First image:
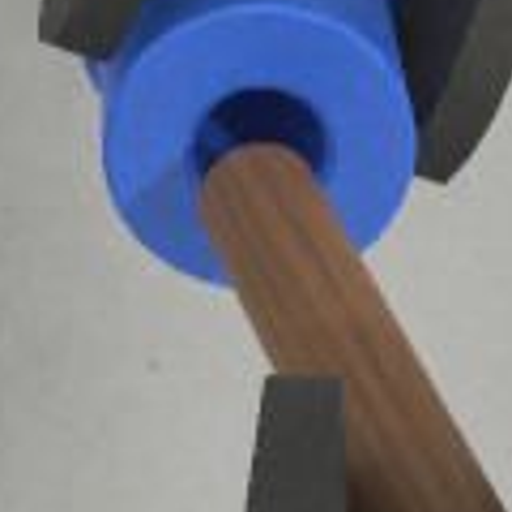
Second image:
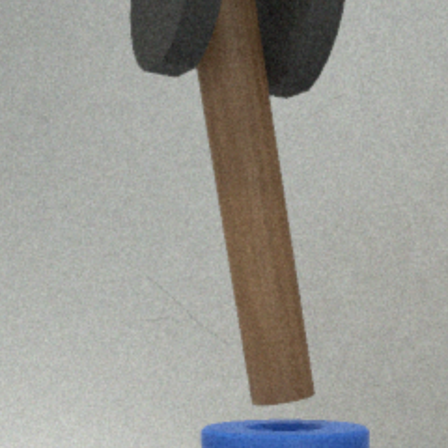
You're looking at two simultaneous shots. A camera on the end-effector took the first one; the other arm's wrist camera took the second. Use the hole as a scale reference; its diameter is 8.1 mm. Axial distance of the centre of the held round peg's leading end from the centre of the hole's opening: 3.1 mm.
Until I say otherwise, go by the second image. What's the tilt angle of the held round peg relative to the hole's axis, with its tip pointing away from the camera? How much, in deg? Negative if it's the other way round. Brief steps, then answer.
If it were straight, the held round peg would be seen about 86° from end-on
It's seen about 81° from end-on
Its rear end leans 86 - 81 = 5° toward the camera, so its tip points away from the camera
So: +5
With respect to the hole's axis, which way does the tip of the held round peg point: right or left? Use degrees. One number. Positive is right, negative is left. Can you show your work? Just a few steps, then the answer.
Tip at [283, 398]
30 mm back along its center line: [240, 126]
If it were straight, that would be at [283, 125]
The difference has a component of 42.8 px left
At about 9.17 px/mm, that's 42.8 / 9.17 = 4.7 mm
Its rear end leans asin(4.7 / 30) = 9° that way, so its tip points right
So: +9
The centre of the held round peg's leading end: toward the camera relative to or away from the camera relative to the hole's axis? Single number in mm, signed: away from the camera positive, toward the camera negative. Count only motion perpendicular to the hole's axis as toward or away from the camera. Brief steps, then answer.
The second image: tip at [283, 398], hole at [285, 426]
The first image: tip at [257, 199], hole at [260, 154]
Let g be the gap along the axis, d the offset away from the second image's camera, and s the offset to the right in the second image
s ≈ -0.2 mm
In the second image it looks 3.2 mm out along the axis: 1.0 g + 0.1 d = 3.2
In the first image it looks 2.6 mm out along the axis: 0.45 g + 0.78 d - 0.43 s = 2.6
Solving: g = 3.1 mm, d = 1.5 mm
So: +1.5
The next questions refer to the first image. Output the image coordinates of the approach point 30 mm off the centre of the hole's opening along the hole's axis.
[293, 414]
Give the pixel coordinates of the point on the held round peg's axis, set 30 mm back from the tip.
[391, 452]
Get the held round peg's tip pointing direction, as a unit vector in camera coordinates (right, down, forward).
[-0.29, -0.54, 0.79]
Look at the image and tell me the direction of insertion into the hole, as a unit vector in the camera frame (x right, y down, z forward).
[-0.11, -0.57, 0.82]
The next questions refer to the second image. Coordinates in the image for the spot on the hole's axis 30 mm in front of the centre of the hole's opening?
[285, 152]
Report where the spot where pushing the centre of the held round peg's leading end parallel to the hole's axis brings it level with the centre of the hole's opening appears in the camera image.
[283, 425]
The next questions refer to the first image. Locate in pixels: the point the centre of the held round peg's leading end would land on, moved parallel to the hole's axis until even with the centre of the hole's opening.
[254, 175]
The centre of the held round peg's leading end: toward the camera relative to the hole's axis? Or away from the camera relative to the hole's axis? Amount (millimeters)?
away, 1.4 mm
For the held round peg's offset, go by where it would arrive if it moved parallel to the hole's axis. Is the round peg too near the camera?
No
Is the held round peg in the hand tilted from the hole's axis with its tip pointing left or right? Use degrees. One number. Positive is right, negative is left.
-10
